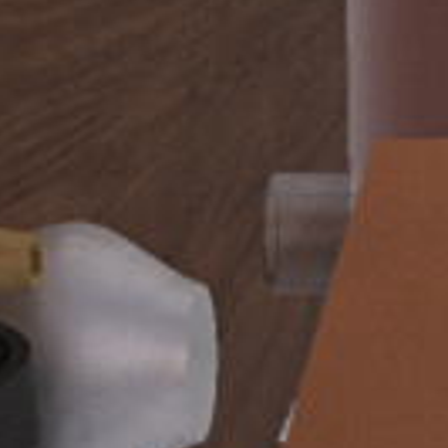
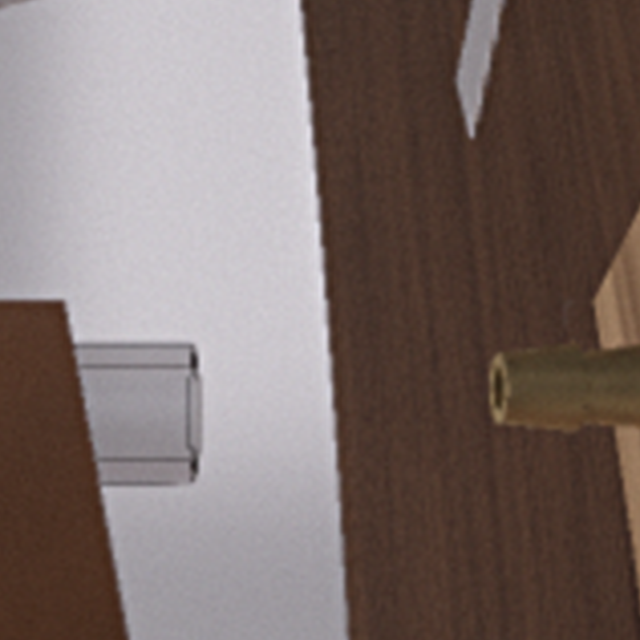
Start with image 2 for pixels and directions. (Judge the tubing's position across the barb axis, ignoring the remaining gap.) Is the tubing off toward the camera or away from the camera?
away from the camera
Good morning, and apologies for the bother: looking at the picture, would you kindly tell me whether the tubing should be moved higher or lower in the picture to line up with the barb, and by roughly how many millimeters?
Higher, by 1.8 mm
